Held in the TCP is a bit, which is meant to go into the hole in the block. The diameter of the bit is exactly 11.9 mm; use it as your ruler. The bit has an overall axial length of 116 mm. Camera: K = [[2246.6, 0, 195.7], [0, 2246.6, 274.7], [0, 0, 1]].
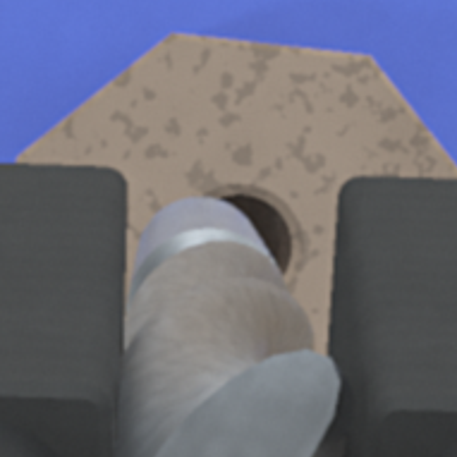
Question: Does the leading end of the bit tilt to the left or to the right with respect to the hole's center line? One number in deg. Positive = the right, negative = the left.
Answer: 0
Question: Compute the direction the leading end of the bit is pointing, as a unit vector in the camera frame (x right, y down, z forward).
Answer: [-0.01, -0.08, 1.00]
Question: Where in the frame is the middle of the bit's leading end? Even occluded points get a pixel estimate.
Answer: (199, 258)
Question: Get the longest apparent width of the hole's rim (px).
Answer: 106 px
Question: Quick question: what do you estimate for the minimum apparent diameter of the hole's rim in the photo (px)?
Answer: 105 px
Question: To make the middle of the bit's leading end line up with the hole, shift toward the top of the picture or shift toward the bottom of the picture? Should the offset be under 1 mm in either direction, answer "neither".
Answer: Down
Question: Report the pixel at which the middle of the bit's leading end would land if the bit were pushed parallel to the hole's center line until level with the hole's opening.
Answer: (192, 221)
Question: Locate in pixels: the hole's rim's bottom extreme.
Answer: (239, 300)
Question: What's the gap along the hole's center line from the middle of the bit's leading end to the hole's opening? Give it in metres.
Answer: Hard to tell when looking along the axis: roughly 0.048 to 0.077 m. A side view would help.
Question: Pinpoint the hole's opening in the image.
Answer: (239, 247)
